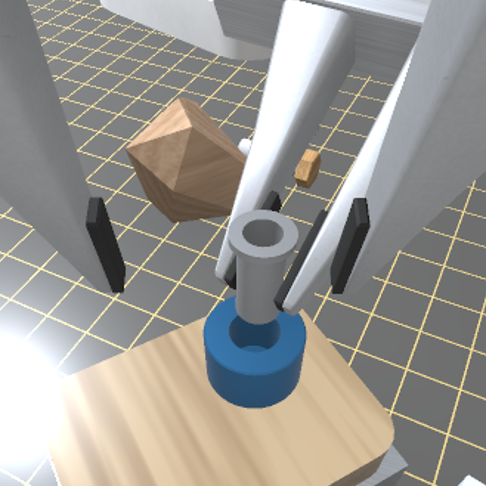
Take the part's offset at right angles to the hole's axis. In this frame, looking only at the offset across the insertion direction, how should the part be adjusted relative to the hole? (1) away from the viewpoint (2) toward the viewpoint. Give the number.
2
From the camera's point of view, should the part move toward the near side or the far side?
Toward the near side.
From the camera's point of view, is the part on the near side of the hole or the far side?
The far side.
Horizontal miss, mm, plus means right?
0.6 mm
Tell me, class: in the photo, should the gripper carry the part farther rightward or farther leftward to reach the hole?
It should carry it farther leftward.
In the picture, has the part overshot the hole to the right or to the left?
It has overshot to the right.
